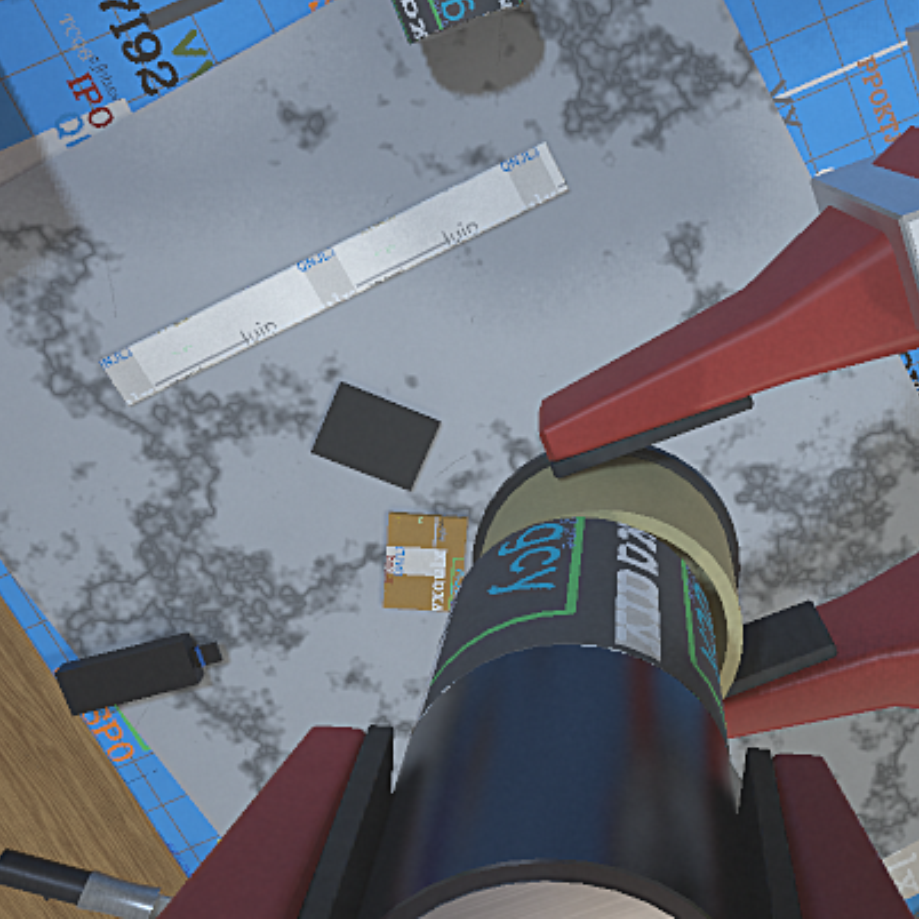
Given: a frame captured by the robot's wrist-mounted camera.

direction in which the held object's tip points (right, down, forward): [-0.05, -0.28, 0.96]
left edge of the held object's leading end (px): (447,631)
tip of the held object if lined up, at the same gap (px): (601,677)
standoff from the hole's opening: 0.0094 m
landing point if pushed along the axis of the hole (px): (583,602)
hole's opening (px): (603,639)
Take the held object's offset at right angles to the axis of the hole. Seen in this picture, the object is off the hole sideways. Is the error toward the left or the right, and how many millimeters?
Toward the left, 2.9 mm
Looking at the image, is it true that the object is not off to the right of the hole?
Yes
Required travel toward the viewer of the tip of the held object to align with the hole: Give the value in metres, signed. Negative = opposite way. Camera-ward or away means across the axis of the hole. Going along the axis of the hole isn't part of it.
-0.0054
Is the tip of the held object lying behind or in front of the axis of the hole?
in front
